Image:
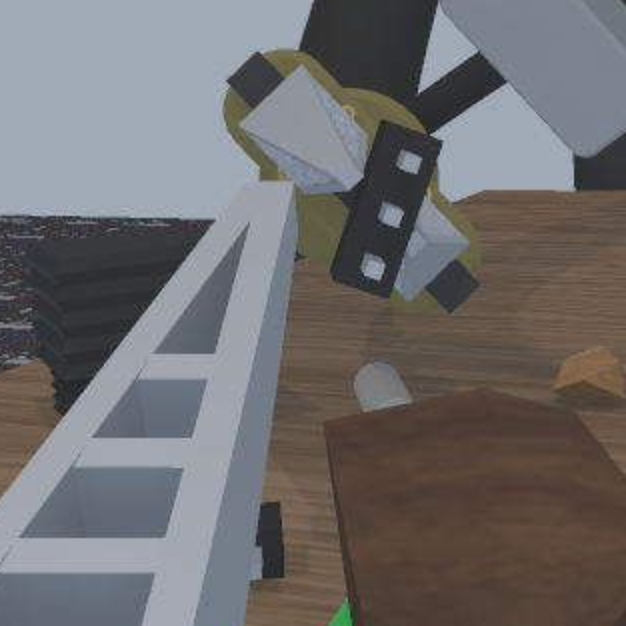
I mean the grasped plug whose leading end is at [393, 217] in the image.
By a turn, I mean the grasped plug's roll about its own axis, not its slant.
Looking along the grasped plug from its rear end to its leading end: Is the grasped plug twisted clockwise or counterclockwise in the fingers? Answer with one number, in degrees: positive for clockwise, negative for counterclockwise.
28

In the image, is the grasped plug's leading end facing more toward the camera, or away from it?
toward
